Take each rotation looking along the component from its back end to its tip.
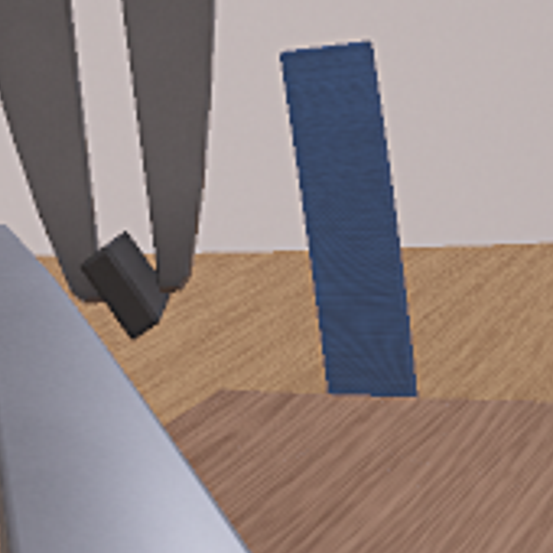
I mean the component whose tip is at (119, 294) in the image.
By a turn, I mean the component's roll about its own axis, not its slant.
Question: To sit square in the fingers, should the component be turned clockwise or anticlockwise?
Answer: Anticlockwise

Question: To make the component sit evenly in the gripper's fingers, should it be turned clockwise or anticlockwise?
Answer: Anticlockwise
